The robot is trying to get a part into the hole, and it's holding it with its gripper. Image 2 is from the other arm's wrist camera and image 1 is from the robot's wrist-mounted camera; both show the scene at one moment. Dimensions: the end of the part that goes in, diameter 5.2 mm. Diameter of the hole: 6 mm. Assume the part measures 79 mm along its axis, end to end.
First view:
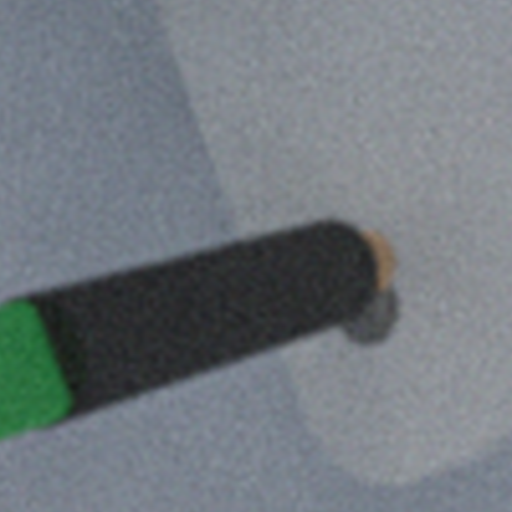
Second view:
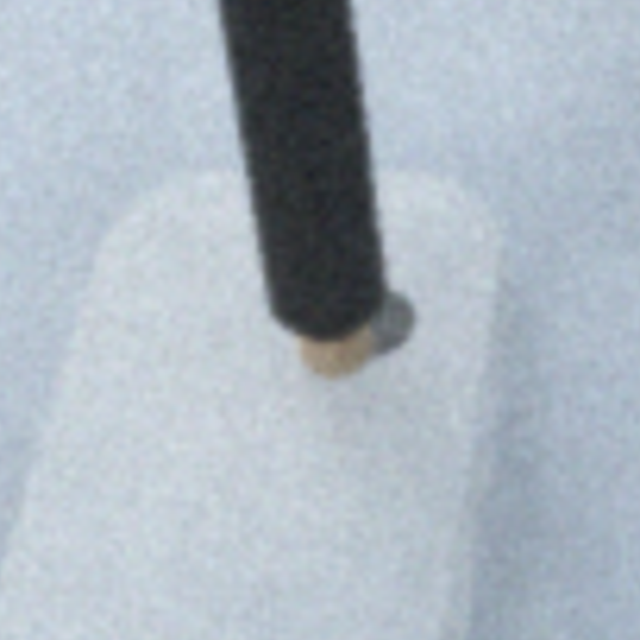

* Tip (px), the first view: (368, 261)
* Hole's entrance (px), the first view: (366, 308)
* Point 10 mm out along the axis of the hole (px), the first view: (301, 312)
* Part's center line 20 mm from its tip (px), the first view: (230, 302)
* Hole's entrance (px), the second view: (375, 322)
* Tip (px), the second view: (336, 352)
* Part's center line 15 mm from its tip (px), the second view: (313, 195)
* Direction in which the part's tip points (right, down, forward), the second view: [0.05, 0.80, 0.59]
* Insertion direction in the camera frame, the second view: [0.13, 0.72, 0.68]
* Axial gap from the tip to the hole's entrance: 0.08 cm
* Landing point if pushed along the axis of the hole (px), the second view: (338, 359)
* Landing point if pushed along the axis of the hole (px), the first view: (373, 261)

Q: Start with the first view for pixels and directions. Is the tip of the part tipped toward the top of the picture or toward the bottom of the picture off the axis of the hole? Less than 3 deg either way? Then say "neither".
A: Up

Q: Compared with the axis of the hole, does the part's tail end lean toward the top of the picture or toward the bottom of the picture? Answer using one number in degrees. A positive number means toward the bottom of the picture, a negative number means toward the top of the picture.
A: +8

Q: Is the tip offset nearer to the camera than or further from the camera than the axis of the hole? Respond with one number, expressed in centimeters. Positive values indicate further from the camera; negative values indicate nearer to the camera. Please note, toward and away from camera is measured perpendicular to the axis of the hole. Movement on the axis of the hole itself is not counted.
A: -0.07
